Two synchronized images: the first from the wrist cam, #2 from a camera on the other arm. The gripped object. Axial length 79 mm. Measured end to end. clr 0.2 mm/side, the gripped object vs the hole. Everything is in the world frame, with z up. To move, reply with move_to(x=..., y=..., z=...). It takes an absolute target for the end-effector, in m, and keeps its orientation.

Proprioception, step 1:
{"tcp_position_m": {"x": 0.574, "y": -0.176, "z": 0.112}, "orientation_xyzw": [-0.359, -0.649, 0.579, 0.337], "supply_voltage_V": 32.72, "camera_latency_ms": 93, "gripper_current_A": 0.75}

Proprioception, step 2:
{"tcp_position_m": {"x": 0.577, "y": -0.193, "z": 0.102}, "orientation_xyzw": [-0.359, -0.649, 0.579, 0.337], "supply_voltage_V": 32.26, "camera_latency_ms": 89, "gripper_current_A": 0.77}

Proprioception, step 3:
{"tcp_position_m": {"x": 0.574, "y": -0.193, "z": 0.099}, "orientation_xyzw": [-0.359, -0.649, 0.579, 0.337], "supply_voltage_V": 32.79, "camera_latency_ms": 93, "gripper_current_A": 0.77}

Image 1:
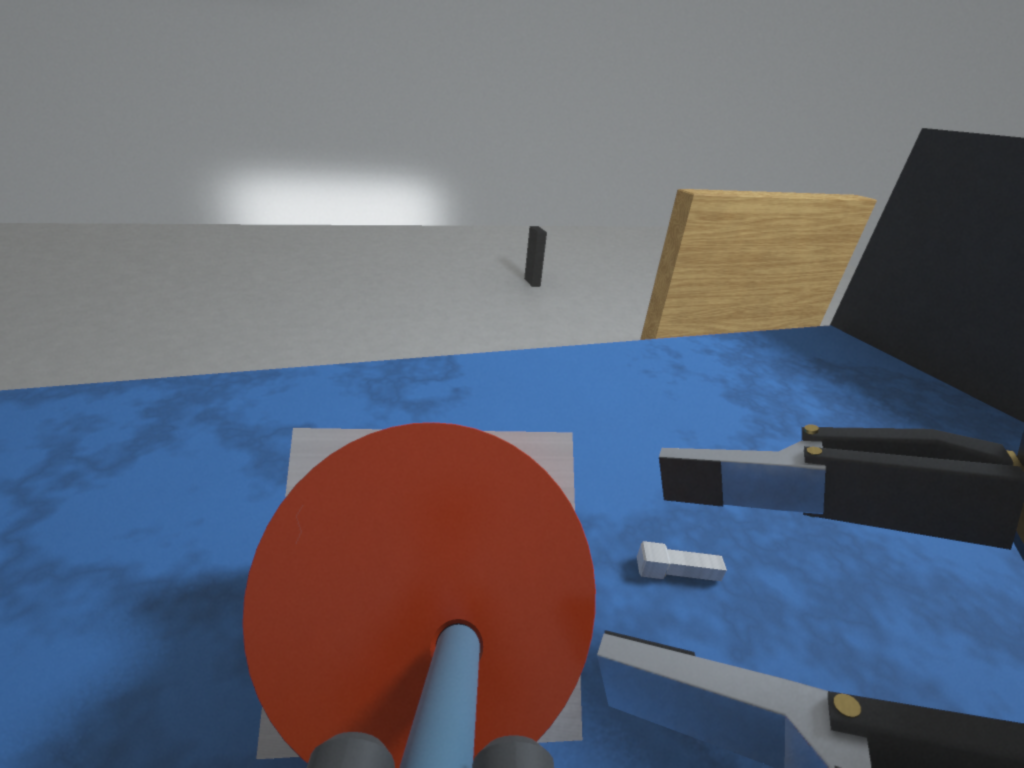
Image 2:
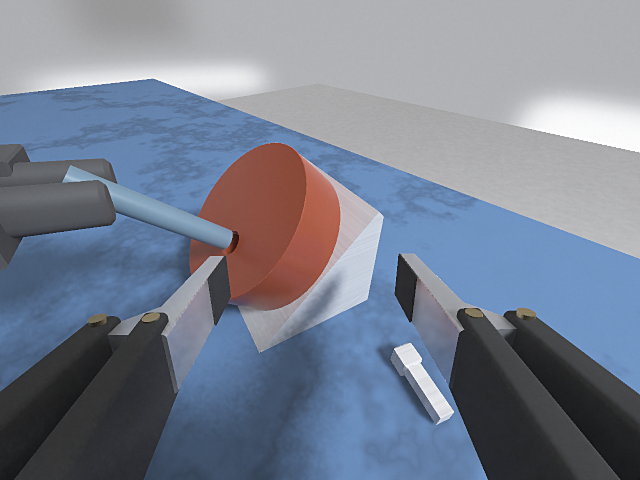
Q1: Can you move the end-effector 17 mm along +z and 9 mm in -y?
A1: move_to(x=0.574, y=-0.202, z=0.116)
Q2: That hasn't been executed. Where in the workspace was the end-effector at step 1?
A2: {"x": 0.574, "y": -0.176, "z": 0.112}
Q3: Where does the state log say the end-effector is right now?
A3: {"x": 0.574, "y": -0.193, "z": 0.099}
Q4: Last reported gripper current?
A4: 0.77 A
